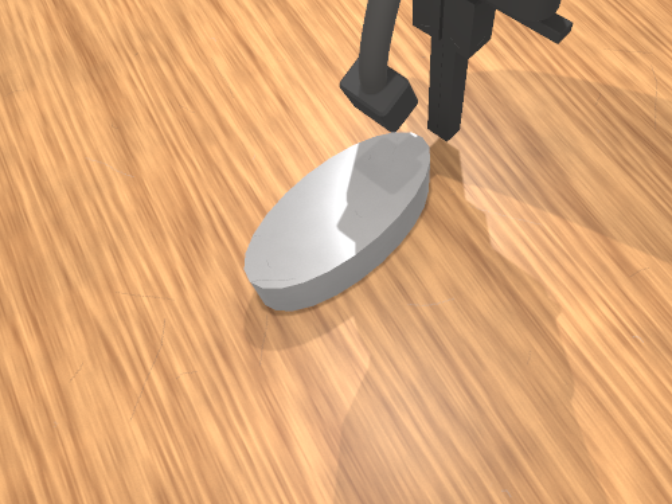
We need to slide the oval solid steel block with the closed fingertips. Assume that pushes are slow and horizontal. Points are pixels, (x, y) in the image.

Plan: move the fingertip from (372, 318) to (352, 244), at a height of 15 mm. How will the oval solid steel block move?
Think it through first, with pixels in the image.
In the image, it goes mostly up.
The center of mass is at (344, 219).
The push's line passes through the center of mass.
Pushing up, through the center of mass, slides it with almost no turn.
Answer: It slides along with almost no turn.
